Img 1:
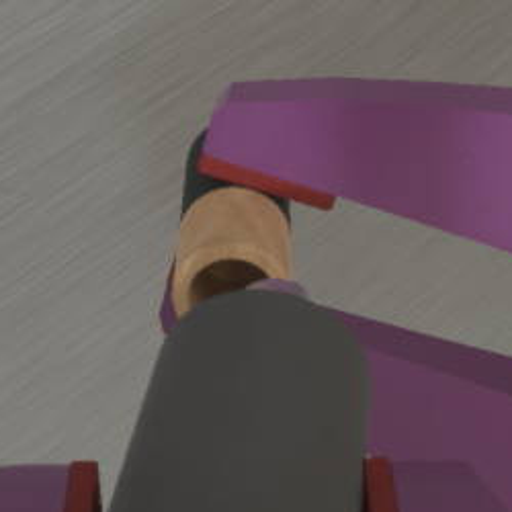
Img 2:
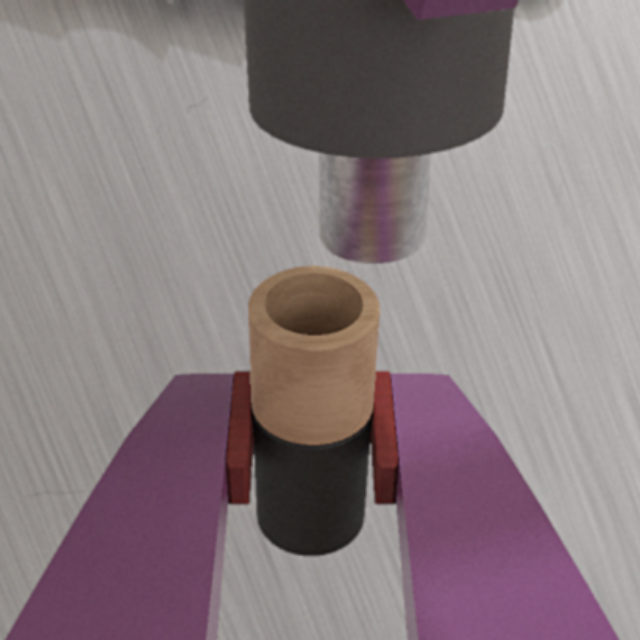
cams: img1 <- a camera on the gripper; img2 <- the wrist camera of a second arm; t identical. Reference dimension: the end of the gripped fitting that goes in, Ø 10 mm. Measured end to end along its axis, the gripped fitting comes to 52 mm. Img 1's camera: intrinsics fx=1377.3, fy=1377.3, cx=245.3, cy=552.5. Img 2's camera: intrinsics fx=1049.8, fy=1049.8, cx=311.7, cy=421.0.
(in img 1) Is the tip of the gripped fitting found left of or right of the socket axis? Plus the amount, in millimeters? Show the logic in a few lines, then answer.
Tip at (277, 318), socket at (231, 298)
Gap along the axis ≈ 11.1 mm
Pushed straight in, it lands at (277, 266)
Its miss has a component of 44.9 px right
Scale that way ≈ 8.77 px/mm
Offset = 44.9 / 8.77 = 5.1 mm
Answer: 5.1 mm right
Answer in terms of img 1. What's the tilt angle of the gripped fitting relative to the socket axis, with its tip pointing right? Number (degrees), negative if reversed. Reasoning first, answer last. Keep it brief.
Tip at (277, 318)
30 mm back along its center line: (241, 489)
If it were straight, that would be at (278, 491)
The difference has a component of 36.6 px left
At about 11.06 px/mm, that's 36.6 / 11.06 = 3.3 mm
Its tail end leans asin(3.3 / 30) = 6° that way, so its tip points right
Answer: 6
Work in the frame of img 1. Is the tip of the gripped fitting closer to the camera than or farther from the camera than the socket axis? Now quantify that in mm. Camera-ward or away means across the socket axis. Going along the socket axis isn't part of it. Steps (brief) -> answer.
Img 1: tip at (277, 318), socket at (231, 298)
Img 2: tip at (372, 237), socket at (314, 303)
Let g be the gap along the axis, d the offset away from img 1's camera, and s the offset to the right in img 1
s ≈ 5.1 mm
In img 1 it looks 1.8 mm out along the axis: 0.51 g + 0.86 d - 0.03 s = 1.8
In img 2 it looks 6.2 mm out along the axis: 0.78 g - 0.16 d - 0.61 s = 6.2
Solving: g = 11.1 mm, d = -4.3 mm
Answer: 4.3 mm closer
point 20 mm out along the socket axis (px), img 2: (316, 129)
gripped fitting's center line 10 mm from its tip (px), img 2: (374, 136)
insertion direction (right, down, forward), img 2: [-0.01, 0.70, 0.71]
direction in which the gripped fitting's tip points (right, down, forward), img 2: [0.01, 0.78, 0.63]
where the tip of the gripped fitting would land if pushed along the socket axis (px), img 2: (366, 328)
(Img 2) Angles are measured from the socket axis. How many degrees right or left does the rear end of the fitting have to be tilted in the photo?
2° right.
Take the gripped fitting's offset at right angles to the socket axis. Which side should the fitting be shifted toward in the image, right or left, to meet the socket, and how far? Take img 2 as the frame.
Left, 5.5 mm
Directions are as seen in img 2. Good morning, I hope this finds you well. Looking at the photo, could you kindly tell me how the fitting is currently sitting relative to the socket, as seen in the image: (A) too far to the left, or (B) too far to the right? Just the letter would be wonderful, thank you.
B
